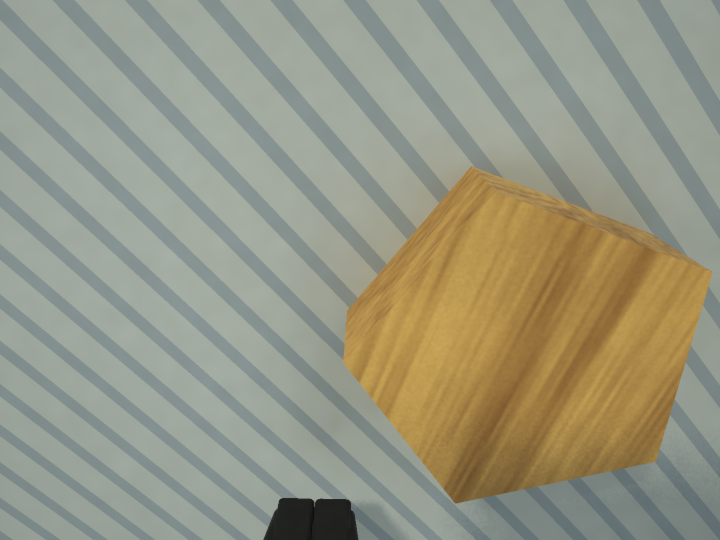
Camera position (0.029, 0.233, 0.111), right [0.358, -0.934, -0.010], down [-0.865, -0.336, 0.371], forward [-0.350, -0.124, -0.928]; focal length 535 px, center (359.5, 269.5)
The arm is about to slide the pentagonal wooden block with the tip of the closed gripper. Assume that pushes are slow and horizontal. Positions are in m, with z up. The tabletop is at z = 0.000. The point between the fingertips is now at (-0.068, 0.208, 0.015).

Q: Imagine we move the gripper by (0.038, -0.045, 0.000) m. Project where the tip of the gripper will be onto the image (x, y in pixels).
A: (562, 447)

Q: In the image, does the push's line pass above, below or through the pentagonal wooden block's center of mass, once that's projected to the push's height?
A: Below it

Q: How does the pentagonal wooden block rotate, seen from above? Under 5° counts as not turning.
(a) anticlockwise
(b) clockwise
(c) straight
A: a

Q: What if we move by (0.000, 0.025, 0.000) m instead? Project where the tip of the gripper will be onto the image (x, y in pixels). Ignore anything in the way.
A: (210, 484)
